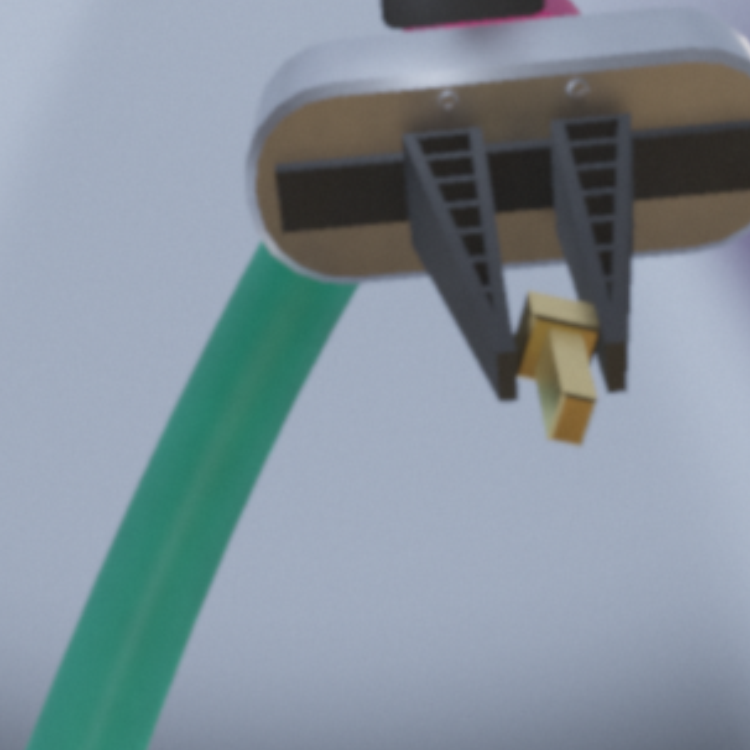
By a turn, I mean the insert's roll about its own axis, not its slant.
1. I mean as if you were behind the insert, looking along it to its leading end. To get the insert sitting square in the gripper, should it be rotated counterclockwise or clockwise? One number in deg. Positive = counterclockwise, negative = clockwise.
-19
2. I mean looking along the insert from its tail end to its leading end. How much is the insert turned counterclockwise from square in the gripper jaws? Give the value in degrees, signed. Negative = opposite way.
19
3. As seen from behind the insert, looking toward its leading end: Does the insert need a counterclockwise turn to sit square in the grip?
No
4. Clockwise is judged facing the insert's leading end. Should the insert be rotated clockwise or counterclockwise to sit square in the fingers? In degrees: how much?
Counterclockwise, 19 degrees
